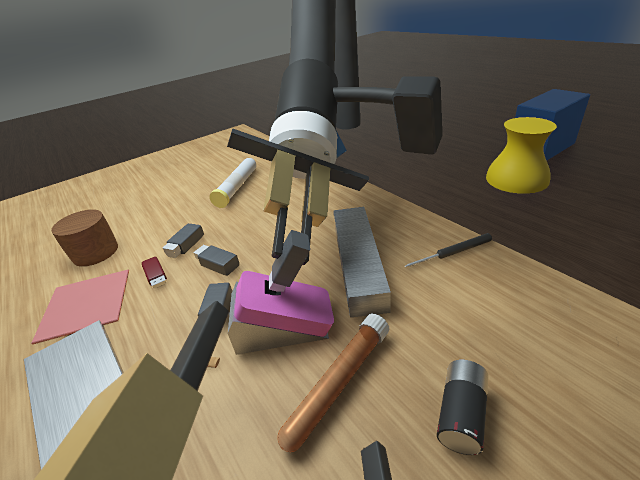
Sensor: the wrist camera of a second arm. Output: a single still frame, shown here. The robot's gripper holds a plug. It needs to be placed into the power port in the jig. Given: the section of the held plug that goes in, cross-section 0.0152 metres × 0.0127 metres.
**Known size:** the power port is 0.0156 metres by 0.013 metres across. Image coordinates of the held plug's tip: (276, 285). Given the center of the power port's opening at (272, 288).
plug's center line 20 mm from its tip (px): (285, 267)
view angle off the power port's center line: 50.4°
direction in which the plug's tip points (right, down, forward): [-0.44, 0.76, 0.48]
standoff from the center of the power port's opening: 4.5 mm
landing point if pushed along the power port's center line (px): (274, 289)

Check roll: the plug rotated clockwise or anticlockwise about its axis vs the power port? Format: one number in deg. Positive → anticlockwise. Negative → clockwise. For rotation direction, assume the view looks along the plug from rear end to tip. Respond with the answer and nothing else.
0.0

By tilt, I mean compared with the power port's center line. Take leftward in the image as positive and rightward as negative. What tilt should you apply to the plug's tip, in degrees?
-2.9°

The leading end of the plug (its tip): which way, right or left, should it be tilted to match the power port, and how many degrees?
Right, 2.9°
